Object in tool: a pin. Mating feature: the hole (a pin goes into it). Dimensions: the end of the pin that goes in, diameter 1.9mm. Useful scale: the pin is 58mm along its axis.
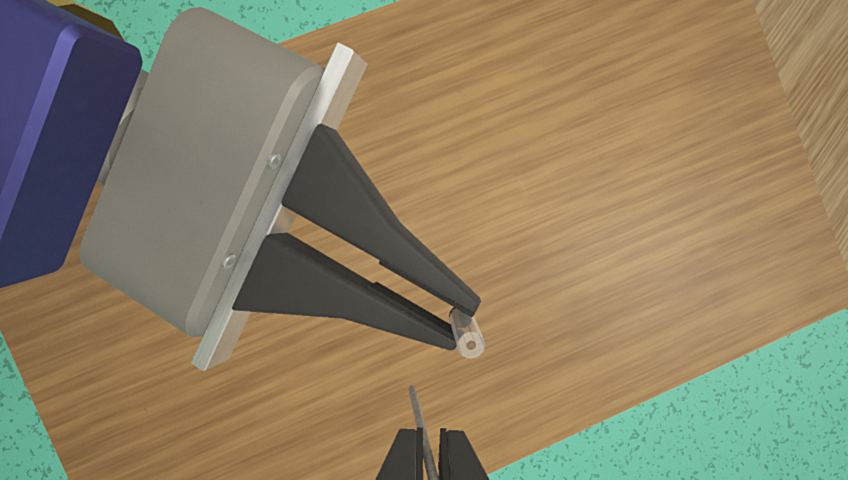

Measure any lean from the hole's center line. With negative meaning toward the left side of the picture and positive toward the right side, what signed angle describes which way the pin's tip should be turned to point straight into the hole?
+5°

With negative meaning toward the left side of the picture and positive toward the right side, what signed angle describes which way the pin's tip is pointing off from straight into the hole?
-5°

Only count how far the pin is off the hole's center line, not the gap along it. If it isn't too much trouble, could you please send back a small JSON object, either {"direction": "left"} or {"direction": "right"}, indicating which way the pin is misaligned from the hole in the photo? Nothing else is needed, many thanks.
{"direction": "left"}

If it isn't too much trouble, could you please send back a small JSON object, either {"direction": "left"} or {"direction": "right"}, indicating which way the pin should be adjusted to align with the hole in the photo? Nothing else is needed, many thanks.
{"direction": "right"}

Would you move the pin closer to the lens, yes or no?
Yes

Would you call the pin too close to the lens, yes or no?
No

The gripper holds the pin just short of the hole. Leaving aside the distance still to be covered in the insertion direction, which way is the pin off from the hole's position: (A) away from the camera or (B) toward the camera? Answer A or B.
A

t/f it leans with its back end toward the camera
true

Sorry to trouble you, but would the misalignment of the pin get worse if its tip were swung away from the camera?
Yes
